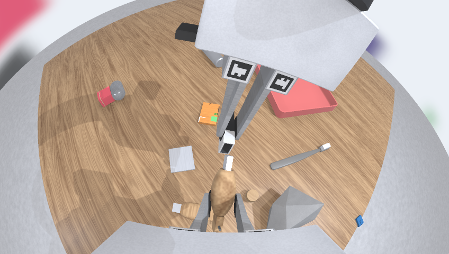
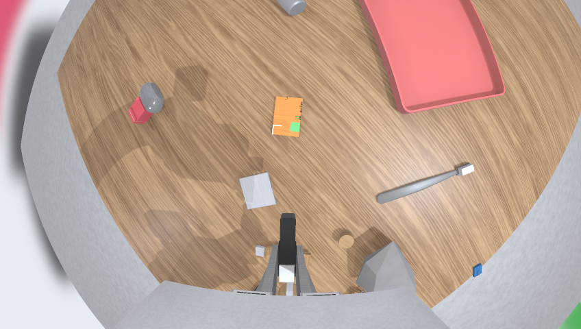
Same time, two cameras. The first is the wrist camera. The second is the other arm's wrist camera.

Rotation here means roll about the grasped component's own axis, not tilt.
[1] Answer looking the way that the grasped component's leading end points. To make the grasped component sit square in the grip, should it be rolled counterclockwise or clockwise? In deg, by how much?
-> 9.9 degrees counterclockwise
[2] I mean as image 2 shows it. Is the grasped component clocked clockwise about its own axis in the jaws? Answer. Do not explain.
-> No
